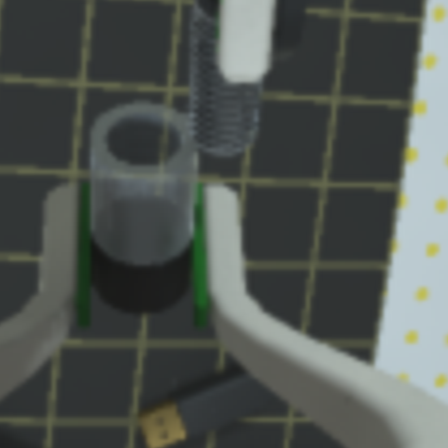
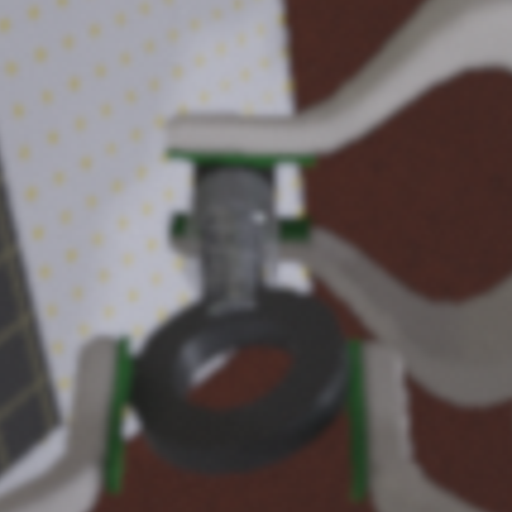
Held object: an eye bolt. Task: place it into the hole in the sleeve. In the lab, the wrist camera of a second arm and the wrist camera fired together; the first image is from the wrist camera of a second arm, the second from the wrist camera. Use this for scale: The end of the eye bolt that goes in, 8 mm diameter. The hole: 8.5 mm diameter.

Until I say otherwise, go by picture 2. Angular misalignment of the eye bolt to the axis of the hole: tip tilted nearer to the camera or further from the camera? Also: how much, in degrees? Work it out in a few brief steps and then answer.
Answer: If it were straight, the eye bolt would be seen about 38° from end-on
It's seen about 38° from end-on
Its back end leans 38 - 38 = 0°
So: 0°
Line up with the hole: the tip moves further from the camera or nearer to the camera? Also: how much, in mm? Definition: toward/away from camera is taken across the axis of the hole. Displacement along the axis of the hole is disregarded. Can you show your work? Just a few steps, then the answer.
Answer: Picture 2: tip at (231, 226), hole at (230, 270)
Picture 1: tip at (222, 130), hole at (143, 139)
Let g be the gap along the axis, d the offset away from picture 2's camera, and s the offset to the right in picture 2
s ≈ -0.2 mm
In picture 2 it looks -5.6 mm out along the axis: 0.65 g + 0.76 d = -5.6
In picture 1 it looks 8.6 mm across the axis (right is positive): -1.0 d - 0.02 s = 8.6
Solving: g = 1.4 mm, d = -8.6 mm
So: 8.6 mm further
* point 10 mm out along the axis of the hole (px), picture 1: (145, 69)
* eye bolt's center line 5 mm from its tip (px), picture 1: (224, 97)
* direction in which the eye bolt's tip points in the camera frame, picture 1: [-0.01, 0.74, 0.67]
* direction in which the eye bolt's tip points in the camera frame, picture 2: [-0.02, -0.58, 0.82]
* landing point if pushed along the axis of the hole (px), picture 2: (231, 218)
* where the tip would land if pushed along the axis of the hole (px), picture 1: (221, 140)
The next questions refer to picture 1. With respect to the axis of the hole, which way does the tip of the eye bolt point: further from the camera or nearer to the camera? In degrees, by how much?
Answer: 3° further
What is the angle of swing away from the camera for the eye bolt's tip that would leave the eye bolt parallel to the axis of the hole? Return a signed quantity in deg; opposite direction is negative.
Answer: -3
